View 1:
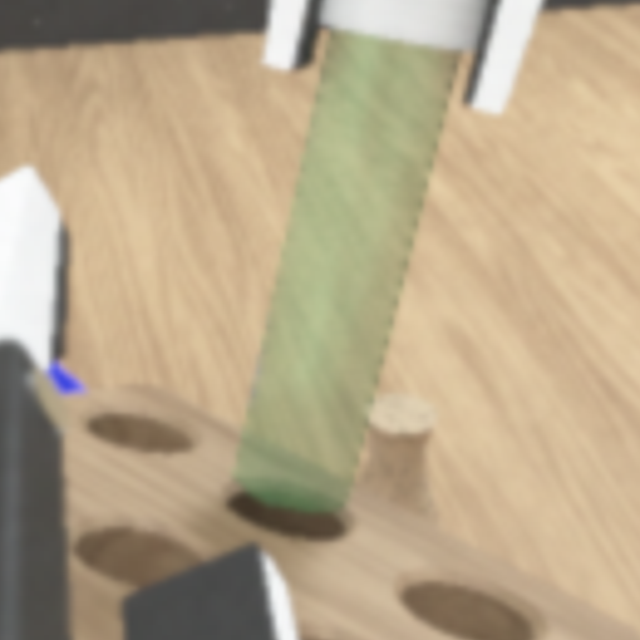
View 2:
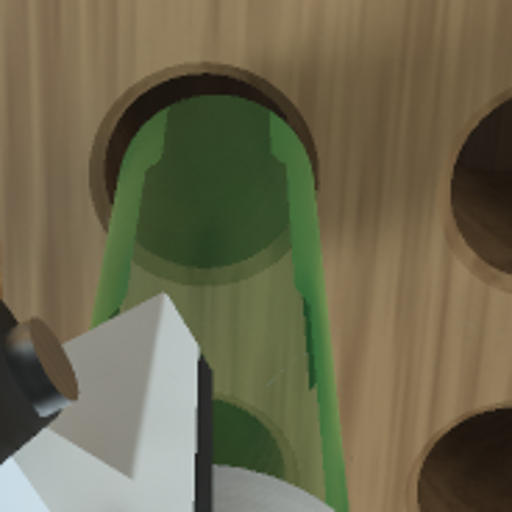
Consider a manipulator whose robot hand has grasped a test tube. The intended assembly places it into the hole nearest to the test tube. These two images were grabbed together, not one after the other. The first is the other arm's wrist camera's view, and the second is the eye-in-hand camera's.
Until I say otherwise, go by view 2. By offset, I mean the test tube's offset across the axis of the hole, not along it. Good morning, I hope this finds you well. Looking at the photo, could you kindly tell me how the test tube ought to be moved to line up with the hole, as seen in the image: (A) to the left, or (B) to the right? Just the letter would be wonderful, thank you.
A
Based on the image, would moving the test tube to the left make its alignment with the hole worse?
No
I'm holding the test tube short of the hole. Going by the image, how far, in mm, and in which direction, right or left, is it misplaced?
2 mm, right
